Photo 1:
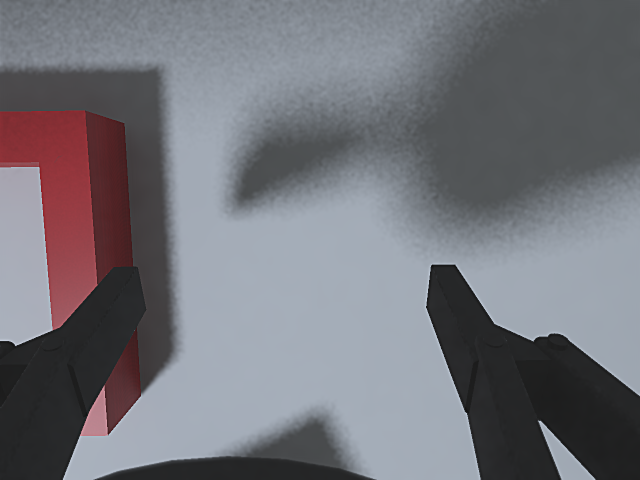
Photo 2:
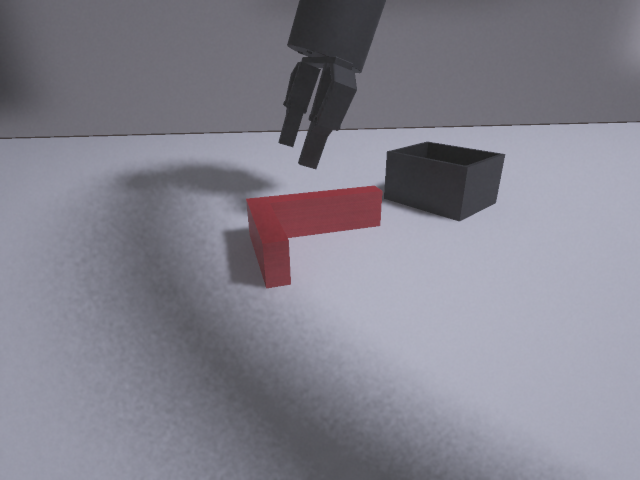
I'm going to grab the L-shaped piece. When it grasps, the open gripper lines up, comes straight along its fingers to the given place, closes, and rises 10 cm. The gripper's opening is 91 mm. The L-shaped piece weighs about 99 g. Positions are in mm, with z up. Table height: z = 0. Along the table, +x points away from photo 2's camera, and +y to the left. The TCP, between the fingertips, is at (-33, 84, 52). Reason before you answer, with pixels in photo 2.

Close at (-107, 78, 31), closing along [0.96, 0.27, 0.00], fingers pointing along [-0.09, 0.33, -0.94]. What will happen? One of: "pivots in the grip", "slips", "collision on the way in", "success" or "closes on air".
Open fingertips: (288, 182) and (312, 216)
Their height above the table: 31 mm
Way in: clear.
The fingers overlap it by 6 mm from their tips.
Width at the pads: 16 mm
Once gripped, the pads press on it head-on.
Weight: about 99 g
Center of mass: (299, 223)
The pads can hold that.
Answer: success
